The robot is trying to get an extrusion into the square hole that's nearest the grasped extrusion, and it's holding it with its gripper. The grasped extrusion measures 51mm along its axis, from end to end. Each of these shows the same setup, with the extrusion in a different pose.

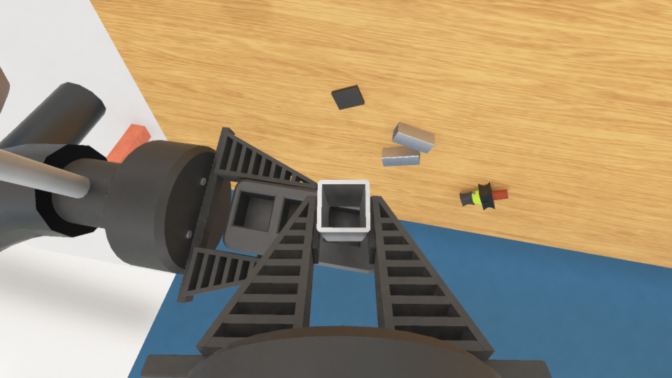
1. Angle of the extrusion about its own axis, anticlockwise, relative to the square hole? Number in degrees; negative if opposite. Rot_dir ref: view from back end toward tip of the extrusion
9

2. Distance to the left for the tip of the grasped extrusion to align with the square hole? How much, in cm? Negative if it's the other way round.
-0.02

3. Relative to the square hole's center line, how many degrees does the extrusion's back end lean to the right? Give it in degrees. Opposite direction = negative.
0

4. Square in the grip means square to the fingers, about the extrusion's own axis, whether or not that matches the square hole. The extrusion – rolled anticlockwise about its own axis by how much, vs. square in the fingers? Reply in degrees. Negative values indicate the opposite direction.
0
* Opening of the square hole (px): (344, 225)

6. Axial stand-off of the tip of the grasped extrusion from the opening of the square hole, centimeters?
Can't tell exactly from nearly end-on: roughly 0.70 to 2.70 cm. A look from the side would help.

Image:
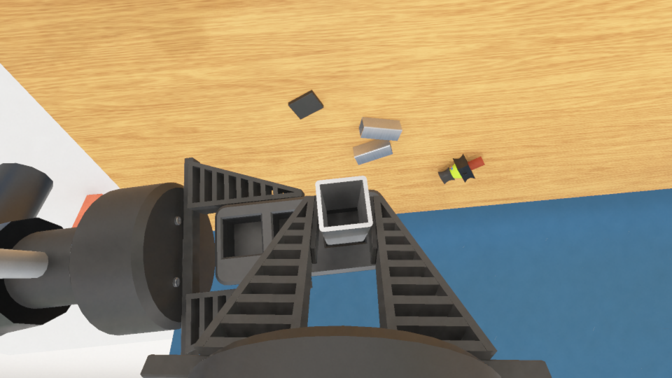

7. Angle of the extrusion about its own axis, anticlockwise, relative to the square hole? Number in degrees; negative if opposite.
0

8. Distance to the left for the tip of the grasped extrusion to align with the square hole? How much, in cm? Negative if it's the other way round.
0.01

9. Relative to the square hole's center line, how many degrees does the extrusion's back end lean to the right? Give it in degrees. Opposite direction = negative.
0

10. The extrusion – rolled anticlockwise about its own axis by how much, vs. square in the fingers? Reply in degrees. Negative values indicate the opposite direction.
7
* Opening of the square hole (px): (343, 224)

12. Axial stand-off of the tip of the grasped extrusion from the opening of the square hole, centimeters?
Can't tell exactly from nearly end-on: roughly 0.00 to 1.20 cm. A look from the side would help.

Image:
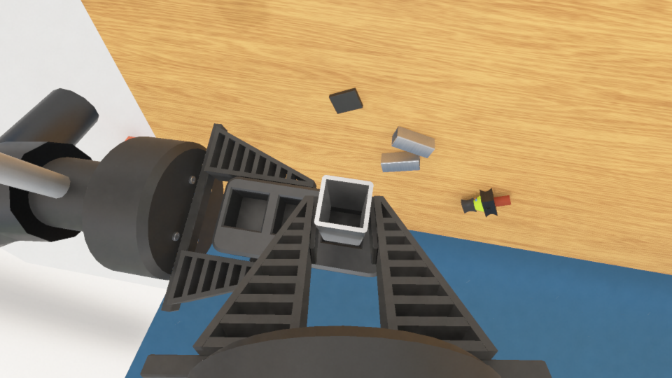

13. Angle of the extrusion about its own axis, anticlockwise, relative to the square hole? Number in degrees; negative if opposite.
0

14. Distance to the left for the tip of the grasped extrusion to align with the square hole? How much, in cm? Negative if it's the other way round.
-0.01

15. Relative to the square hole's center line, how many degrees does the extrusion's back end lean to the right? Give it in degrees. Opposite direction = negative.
0

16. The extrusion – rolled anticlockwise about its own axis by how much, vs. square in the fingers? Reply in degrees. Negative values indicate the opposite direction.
-9
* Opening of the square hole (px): (344, 224)

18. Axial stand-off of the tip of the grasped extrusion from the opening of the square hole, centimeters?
Can't tell exactly from nearly end-on: roughly 0.00 to 1.30 cm. A look from the side would help.

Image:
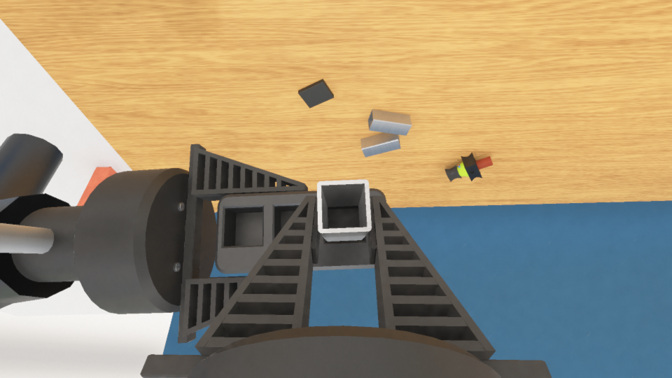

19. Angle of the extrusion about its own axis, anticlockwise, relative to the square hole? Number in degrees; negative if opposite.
0

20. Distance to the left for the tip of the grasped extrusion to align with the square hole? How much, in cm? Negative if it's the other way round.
-0.02

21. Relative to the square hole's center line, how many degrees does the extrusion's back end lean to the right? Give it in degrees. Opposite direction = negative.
0

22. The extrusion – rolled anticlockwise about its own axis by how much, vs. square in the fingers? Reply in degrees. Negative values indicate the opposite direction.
3
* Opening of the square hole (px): (344, 221)

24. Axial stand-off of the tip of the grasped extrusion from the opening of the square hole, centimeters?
Can't tell exactly from nearly end-on: roughly 0.00 to 1.20 cm. A look from the side would help.

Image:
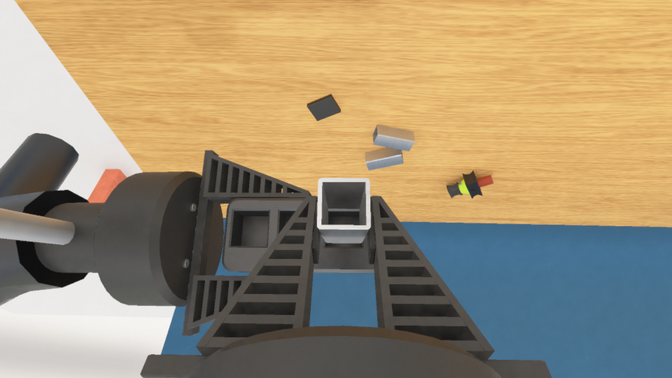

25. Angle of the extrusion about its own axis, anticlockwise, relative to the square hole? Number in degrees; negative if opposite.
0

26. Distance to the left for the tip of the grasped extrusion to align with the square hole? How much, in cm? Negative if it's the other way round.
0.00

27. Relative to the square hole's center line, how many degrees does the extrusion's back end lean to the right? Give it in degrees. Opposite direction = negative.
0

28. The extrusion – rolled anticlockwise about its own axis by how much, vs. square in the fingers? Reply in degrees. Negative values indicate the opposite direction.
0
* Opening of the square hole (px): (343, 228)

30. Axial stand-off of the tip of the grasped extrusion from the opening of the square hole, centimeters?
Can't tell exactly from nearly end-on: roughly 0.60 to 2.60 cm. A look from the side would help.
